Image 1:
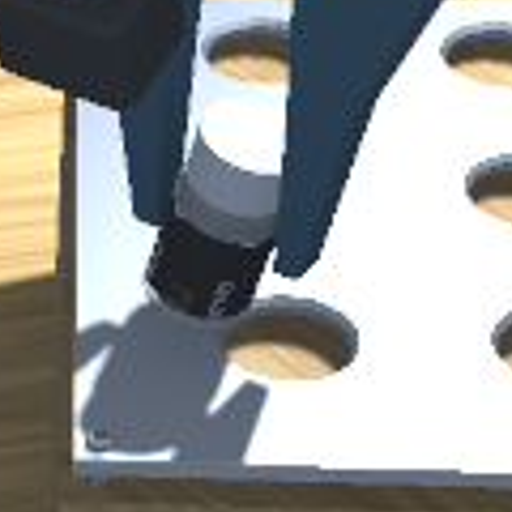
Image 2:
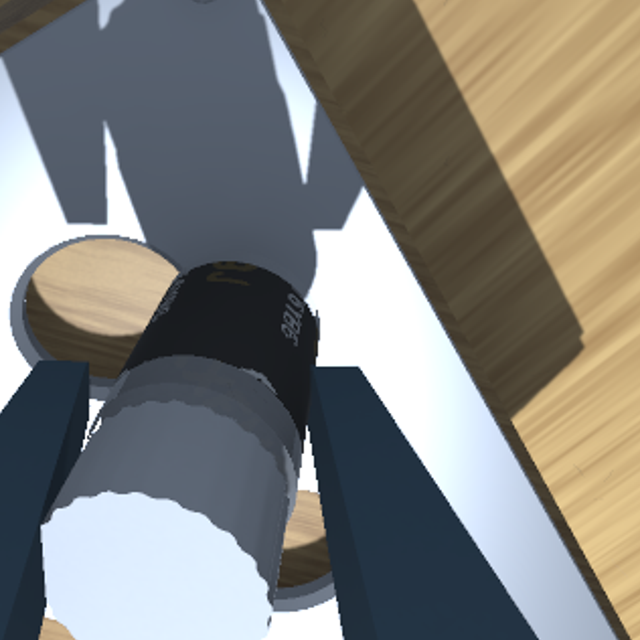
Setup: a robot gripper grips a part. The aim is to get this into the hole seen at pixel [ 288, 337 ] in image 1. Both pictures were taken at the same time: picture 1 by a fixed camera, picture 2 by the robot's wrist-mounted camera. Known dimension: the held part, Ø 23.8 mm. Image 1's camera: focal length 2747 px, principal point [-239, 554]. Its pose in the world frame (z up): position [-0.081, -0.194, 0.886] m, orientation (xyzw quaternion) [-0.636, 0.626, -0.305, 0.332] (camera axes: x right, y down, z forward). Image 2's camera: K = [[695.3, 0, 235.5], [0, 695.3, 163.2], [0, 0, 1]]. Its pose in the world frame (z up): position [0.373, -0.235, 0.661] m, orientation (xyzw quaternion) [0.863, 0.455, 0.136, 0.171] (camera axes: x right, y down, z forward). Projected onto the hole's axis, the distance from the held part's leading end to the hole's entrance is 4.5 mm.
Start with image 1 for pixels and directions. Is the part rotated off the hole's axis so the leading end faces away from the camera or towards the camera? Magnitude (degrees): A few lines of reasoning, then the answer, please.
If it were straight, the part would be seen about 54° from end-on
It's seen about 49° from end-on
Its tail end leans 54 - 49 = 5° towards the camera, so its leading end points away from the camera
So: 5° away

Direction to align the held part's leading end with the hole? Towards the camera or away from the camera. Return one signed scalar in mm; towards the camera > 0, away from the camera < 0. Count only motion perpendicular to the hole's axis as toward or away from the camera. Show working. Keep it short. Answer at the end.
Image 1: leading end at [194, 297], hole at [288, 337]
Image 2: leading end at [242, 316], hole at [107, 321]
Let g be the gap along the axis, d the offset away from image 1's camera, and s the offset to the right in image 1
s ≈ -20.8 mm
In image 1 it looks 6.7 mm out along the axis: 0.8 g + 0.6 d + 0.01 s = 6.7
In image 2 it looks 19.5 mm across the axis (right is positive): 0.65 d - 0.76 s = 19.5
Solving: g = 4.4 mm, d = 5.7 mm
So: 5.7
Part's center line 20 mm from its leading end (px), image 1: [219, 229]
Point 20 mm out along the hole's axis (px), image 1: [297, 261]
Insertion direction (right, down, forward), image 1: [0.04, 0.74, 0.67]
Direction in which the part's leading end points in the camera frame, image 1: [-0.15, 0.64, 0.75]
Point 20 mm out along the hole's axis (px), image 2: [85, 406]
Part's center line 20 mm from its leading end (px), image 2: [213, 402]
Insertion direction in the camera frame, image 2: [-0.03, -0.34, 0.94]
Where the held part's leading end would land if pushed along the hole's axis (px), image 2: [241, 300]
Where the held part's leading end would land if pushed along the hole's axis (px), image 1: [192, 313]

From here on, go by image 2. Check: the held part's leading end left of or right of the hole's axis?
Right

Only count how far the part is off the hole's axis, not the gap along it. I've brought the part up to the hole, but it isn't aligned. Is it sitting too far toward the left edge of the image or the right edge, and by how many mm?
The right edge, 20.7 mm
